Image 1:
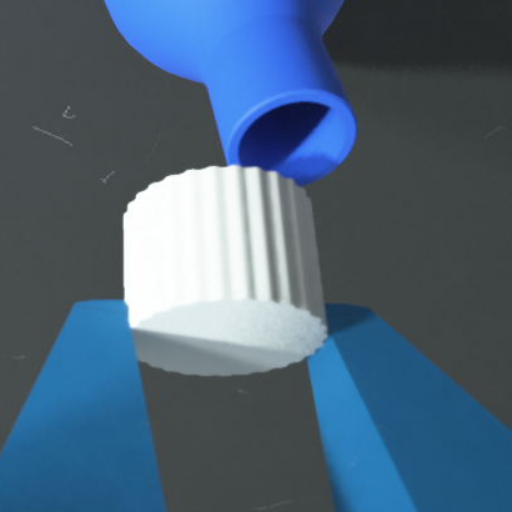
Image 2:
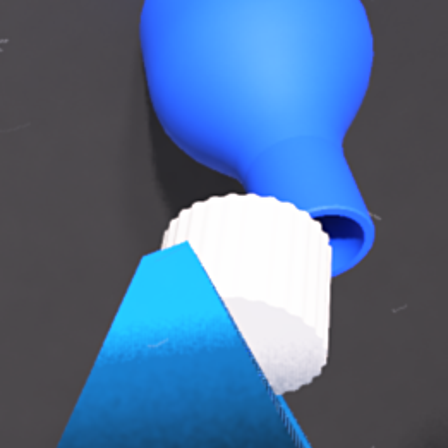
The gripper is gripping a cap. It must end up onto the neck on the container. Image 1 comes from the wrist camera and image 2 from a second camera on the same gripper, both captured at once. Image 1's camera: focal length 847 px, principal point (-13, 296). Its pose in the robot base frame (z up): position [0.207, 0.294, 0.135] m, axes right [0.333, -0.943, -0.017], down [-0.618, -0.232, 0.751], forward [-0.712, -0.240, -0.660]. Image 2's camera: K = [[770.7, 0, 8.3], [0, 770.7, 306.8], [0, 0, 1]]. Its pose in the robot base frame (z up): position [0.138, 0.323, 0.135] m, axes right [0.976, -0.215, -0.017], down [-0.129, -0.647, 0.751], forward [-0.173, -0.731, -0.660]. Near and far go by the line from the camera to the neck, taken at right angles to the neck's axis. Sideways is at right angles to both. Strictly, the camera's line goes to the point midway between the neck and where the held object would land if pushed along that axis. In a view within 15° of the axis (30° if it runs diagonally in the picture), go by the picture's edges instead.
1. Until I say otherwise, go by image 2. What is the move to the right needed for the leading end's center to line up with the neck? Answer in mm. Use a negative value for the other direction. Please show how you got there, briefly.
Leading end at (243, 252), neck at (319, 246)
Gap along the axis ≈ 2.9 mm
Pushed straight on, it lands at (239, 237)
Its miss has a component of 73.2 px to the left
Scale that way ≈ 7.96 px/mm
Offset = 73.2 / 7.96 = 9.2 mm
Answer: +9.2

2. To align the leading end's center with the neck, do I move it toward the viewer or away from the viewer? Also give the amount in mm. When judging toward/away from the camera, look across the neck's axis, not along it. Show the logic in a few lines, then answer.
Image 2: leading end at (243, 252), neck at (319, 246)
Image 1: leading end at (215, 218), neck at (291, 144)
Let g be the gap along the axis, d the offset away from image 2's camera, and s the offset to the right in image 2
s ≈ -9.2 mm
In image 2 it looks -2.3 mm out along the axis: 0.74 g + 0.67 d + 0.04 s = -2.3
In image 1 it looks -10.3 mm across the axis (right is positive): 0.82 d + 0.57 s = -10.3
Solving: g = 3.0 mm, d = -6.2 mm
Answer: away, 6.2 mm

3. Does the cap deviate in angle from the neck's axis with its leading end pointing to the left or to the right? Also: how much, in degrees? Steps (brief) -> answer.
Leading end at (243, 252)
10 mm back along its center line: (236, 313)
If it were straight, that would be at (259, 310)
The difference has a component of 22.5 px to the left
At about 8.5 px/mm, that's 22.5 / 8.5 = 2.6 mm
Its tail end leans asin(2.6 / 10) = 15° that way, so its leading end points to the right
Answer: right, 15°
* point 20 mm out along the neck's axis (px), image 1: (337, 277)
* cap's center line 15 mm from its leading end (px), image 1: (223, 336)
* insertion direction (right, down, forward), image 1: [0.02, -0.75, 0.66]
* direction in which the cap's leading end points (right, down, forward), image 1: [0.06, -0.90, 0.44]
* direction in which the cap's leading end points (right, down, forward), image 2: [0.26, -0.79, 0.56]
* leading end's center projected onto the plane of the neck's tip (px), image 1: (211, 200)

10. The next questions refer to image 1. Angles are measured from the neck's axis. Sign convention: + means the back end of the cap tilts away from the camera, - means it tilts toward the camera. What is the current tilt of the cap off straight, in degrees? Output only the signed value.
+13

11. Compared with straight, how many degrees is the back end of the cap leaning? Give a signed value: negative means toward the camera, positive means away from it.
+13°
